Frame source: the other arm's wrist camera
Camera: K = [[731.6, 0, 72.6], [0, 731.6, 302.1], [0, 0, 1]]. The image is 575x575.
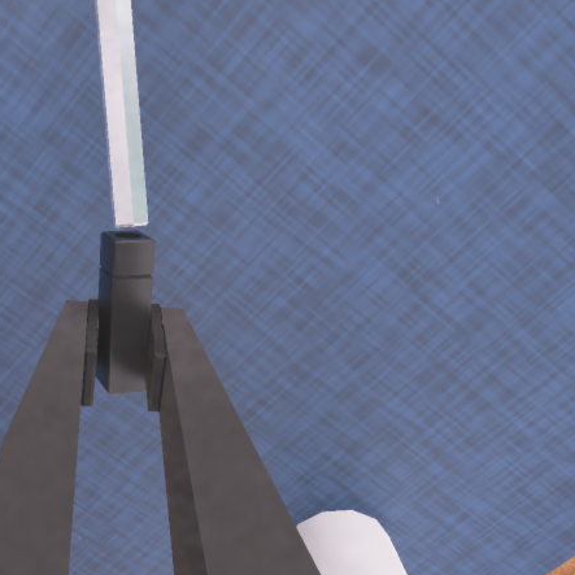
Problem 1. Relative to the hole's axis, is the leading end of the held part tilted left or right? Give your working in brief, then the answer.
Leading end at [130, 226]
20 mm back along its center line: [116, 50]
If it were straight, that would be at [140, 43]
The difference has a component of 24.3 px left
At about 9.04 px/mm, that's 24.3 / 9.04 = 2.7 mm
Its rear end leans asin(2.7 / 20) = 8° that way, so its leading end points right
So: Right
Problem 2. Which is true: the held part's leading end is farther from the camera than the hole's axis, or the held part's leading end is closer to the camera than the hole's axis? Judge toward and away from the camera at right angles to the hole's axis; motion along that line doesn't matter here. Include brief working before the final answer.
Leading end at [130, 226], hole at [127, 235]
Gap along the axis ≈ 10.5 mm
Pushed straight in, it lands at [126, 312]
Its miss has a component of 74.1 px closer to the camera
Scale that way ≈ 1.68 px/mm
Offset = 74.1 / 1.68 = 44.1 mm
So: Closer
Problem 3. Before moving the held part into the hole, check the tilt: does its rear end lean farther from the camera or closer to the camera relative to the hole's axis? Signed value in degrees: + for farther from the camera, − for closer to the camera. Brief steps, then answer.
If it were straight, the held part would be seen about 79° from end-on
It's seen about 91° from end-on
Its rear end leans 91 - 79 = 12° farther from the camera, so its leading end points closer to the camera
So: 12
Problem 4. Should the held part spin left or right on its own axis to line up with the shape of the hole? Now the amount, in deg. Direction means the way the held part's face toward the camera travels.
Right, 11°
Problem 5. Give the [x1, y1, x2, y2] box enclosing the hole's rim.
[113, 232, 141, 238]
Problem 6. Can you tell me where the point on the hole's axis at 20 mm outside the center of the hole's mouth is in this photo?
[133, 119]
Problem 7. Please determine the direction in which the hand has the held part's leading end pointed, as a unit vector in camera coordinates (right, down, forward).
[0.09, 0.99, 0.09]
